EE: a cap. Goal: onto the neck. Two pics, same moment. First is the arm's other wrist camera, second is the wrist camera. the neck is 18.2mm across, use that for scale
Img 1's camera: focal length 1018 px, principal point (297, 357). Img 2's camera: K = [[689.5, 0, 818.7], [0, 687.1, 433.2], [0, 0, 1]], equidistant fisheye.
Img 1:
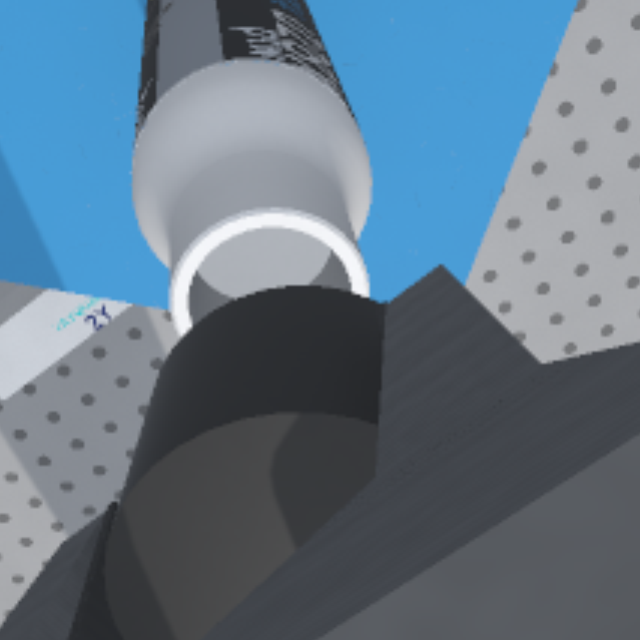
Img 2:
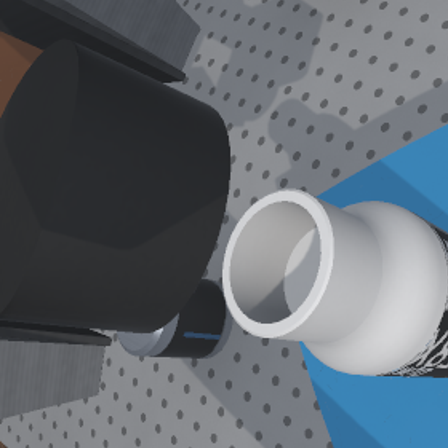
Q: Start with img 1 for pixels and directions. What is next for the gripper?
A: Tilt the cap's back end 5° to the right and 8° further from the camera, pivoting on its leading end. Move the cap 1.0 mm to the left and 1.1 mm further from the camera. Then slide it straight on.
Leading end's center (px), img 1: (303, 427)
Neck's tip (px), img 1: (270, 301)
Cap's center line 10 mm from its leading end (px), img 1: (302, 504)
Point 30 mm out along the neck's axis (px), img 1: (306, 528)
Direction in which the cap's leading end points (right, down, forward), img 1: [0.01, -0.44, 0.90]
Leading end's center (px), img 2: (163, 215)
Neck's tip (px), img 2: (273, 261)
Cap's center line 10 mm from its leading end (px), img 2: (84, 194)
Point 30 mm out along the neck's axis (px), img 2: (96, 213)
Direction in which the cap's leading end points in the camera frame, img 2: [0.02, -0.03, 1.00]
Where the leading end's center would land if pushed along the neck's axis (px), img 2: (273, 249)
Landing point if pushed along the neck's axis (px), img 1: (279, 289)
